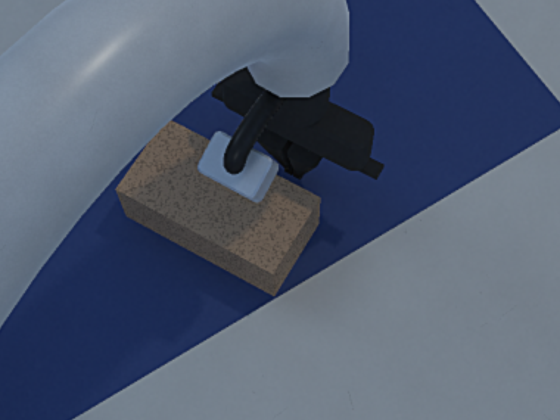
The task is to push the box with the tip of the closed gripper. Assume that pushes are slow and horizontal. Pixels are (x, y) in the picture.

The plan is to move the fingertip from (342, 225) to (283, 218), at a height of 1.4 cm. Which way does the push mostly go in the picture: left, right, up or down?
left

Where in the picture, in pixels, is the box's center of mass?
(220, 207)

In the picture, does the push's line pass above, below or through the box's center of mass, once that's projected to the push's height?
Through it

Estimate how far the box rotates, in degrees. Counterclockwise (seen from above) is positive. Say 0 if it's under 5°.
0
